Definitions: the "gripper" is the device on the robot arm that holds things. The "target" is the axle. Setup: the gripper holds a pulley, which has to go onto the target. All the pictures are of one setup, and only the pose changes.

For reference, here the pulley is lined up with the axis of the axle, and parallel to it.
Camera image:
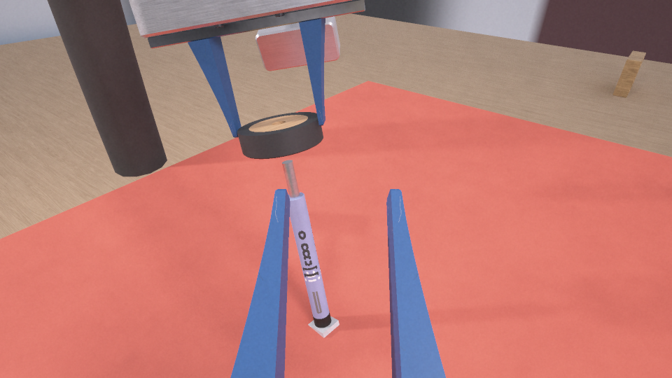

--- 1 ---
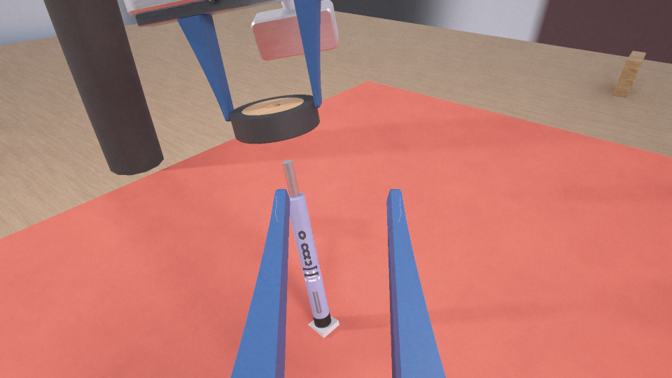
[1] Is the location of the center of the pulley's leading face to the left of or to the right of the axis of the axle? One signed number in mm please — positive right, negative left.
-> -1.1

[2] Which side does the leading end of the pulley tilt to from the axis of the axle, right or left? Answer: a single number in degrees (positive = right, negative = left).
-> 0

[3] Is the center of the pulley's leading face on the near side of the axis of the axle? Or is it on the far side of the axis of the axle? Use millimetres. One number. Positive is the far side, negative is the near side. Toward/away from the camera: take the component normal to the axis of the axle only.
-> -6.7

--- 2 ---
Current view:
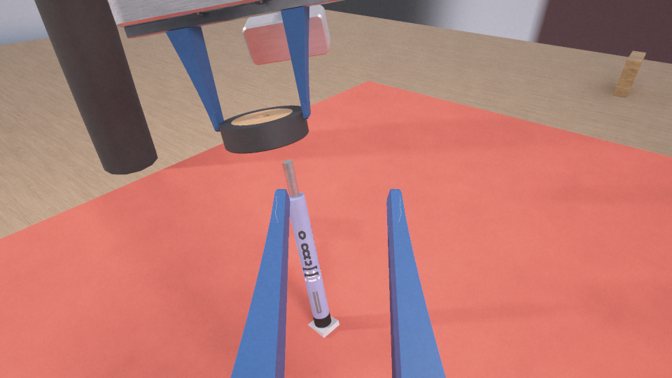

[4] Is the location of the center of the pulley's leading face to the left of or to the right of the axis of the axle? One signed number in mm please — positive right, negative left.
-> -8.8

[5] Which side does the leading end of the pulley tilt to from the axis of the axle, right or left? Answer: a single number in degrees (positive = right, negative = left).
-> 0

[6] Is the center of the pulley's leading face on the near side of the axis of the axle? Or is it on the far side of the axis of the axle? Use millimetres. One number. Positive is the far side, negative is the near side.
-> -5.7

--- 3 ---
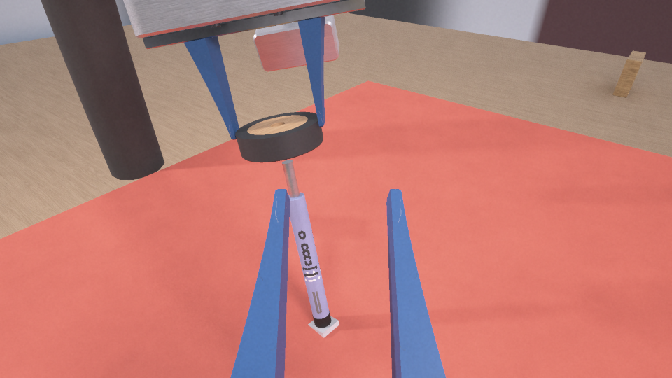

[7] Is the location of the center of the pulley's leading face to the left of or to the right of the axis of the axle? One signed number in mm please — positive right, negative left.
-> -0.6

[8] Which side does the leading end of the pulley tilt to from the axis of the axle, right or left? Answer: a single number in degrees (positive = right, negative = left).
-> 1

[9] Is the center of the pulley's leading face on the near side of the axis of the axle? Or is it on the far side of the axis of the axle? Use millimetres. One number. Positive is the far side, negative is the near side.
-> -5.3

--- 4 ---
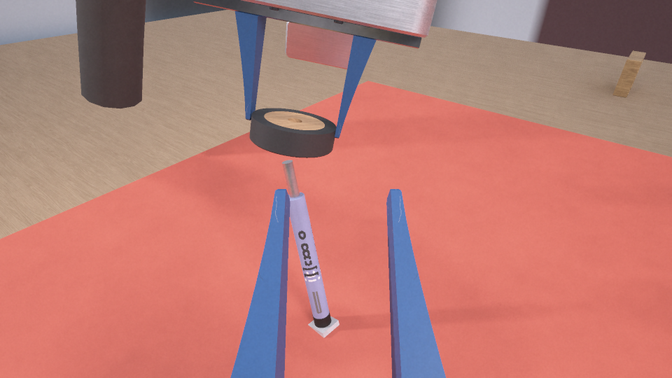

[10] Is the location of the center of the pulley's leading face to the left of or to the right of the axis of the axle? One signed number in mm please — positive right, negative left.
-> 5.3

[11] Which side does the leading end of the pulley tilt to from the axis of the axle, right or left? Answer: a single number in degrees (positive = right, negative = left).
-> -19

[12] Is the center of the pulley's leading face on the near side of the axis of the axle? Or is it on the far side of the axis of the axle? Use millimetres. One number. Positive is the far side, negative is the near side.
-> -5.3

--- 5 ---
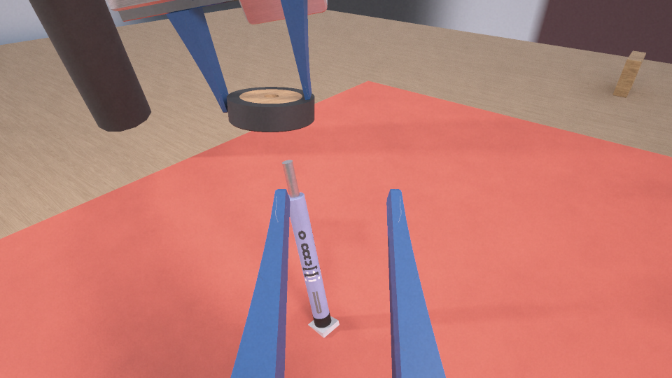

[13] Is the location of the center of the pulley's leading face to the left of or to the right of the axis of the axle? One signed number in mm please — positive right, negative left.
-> -3.3

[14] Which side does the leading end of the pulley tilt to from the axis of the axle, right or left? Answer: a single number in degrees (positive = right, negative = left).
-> -10

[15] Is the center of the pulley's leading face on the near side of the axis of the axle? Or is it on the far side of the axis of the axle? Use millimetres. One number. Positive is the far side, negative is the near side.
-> -2.0

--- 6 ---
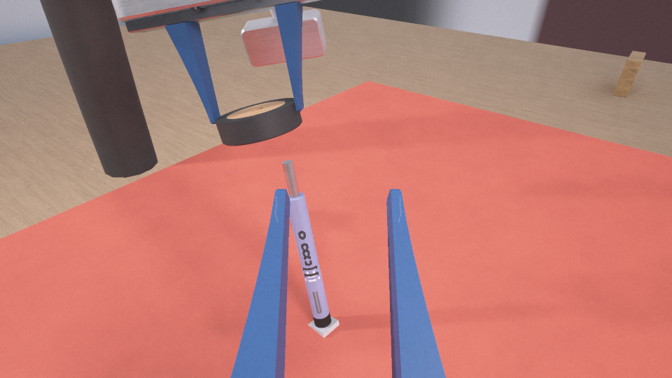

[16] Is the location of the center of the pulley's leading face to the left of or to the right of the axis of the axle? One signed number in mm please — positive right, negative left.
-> -10.7

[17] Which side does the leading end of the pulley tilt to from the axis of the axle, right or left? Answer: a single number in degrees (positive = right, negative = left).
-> 3

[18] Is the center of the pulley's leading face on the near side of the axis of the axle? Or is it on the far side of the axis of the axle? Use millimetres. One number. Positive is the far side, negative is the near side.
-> 4.3

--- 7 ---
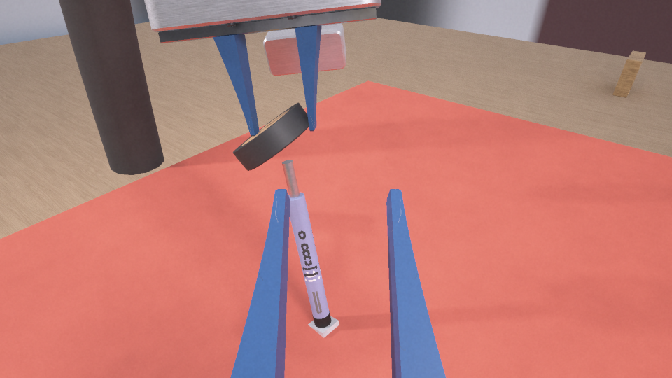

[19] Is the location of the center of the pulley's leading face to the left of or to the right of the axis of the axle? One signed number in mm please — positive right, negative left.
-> -2.3

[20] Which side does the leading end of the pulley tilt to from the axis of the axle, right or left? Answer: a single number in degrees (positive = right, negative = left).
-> 25
